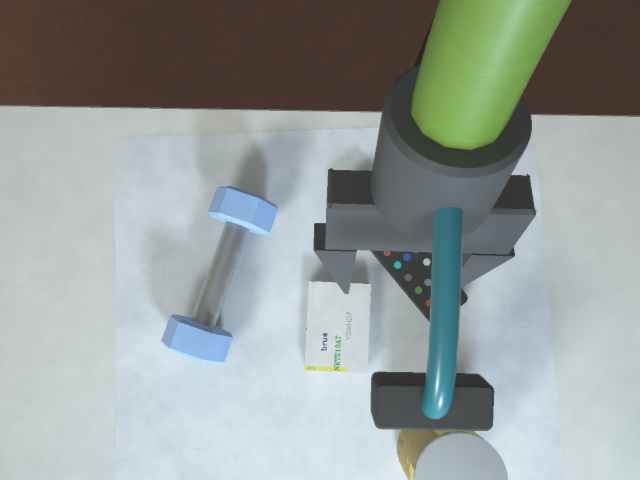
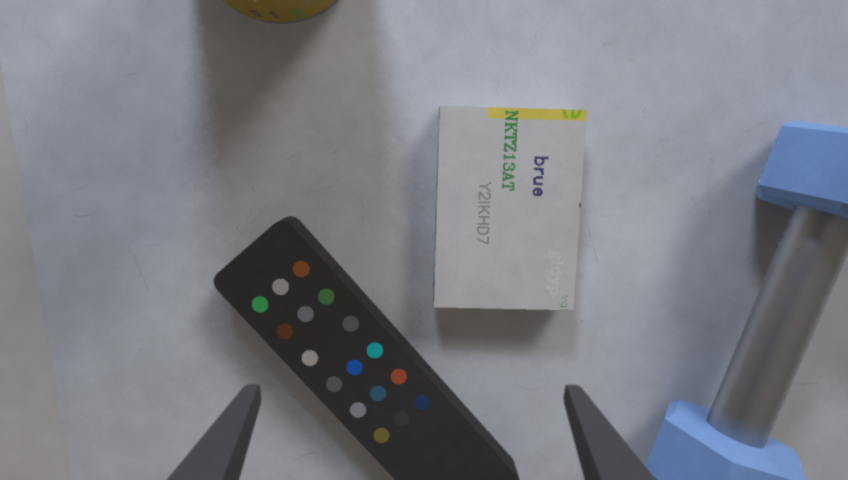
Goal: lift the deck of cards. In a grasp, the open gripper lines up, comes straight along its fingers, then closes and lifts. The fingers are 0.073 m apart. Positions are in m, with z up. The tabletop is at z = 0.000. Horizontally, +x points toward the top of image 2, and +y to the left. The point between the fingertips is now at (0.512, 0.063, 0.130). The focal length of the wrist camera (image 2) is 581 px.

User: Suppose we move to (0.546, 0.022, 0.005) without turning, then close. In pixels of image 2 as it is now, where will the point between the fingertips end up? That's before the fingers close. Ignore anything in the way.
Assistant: (505, 204)

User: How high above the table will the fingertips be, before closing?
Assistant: 0.005 m

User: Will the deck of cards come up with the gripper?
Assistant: Yes.

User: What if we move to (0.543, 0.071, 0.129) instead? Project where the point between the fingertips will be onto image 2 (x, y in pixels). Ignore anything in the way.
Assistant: (376, 265)

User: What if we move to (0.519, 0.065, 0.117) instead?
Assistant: (406, 344)

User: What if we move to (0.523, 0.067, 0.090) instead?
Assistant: (400, 303)
